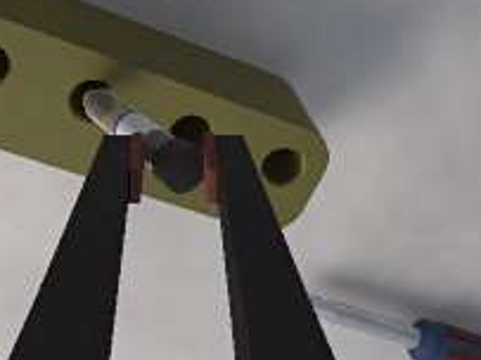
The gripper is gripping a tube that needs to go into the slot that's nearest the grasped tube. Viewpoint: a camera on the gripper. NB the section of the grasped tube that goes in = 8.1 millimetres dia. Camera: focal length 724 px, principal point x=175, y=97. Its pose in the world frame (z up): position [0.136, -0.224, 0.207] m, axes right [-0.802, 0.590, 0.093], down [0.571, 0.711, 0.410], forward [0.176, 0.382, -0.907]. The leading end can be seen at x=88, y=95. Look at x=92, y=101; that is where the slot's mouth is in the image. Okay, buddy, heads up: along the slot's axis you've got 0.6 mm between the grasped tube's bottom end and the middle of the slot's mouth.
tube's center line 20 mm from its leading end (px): x=122, y=121
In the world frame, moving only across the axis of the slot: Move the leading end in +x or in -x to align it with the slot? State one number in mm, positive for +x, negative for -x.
0.4
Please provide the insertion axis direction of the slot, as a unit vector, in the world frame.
[0.00, 0.00, -1.00]
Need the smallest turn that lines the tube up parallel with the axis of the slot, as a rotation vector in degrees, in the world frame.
[11, 21, 0]
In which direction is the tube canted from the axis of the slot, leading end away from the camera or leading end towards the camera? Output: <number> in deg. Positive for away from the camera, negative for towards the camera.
6
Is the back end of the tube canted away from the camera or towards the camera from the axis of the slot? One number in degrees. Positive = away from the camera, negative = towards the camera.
-6
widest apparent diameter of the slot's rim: 43 px
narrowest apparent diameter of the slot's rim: 39 px
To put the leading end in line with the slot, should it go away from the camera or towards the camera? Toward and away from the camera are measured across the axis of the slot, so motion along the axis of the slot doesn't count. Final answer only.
away
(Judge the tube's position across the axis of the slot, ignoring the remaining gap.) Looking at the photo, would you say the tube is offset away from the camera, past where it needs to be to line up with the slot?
No
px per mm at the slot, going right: 3.9
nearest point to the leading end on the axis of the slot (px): x=92, y=102
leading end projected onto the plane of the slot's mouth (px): x=88, y=94
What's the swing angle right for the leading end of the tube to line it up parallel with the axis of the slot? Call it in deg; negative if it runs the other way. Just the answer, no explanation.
24
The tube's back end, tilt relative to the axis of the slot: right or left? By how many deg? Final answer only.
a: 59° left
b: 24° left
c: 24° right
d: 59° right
c
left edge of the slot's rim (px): x=70, y=100
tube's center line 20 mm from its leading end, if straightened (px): x=87, y=130
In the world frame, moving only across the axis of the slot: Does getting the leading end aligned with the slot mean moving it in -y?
no
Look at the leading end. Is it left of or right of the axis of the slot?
left
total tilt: 24°
